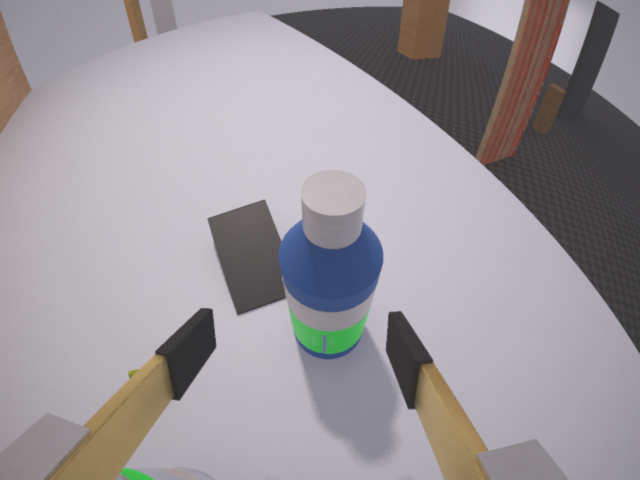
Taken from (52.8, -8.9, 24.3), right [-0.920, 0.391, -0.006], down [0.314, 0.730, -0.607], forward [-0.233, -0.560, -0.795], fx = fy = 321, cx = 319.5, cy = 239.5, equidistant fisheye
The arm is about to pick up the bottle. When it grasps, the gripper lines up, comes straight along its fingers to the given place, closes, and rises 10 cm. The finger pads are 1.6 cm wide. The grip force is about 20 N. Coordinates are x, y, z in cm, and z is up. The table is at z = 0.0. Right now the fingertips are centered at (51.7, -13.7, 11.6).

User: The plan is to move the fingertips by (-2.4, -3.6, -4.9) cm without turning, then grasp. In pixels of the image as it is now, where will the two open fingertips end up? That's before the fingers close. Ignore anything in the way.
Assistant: (260, 295) and (379, 296)

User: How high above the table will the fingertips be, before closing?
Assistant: 6.6 cm

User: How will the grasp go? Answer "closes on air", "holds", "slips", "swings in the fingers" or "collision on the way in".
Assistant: holds

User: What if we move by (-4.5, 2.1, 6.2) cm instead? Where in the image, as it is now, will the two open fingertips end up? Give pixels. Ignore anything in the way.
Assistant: (333, 249) and (566, 249)

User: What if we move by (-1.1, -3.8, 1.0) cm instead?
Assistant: (214, 241) and (371, 242)
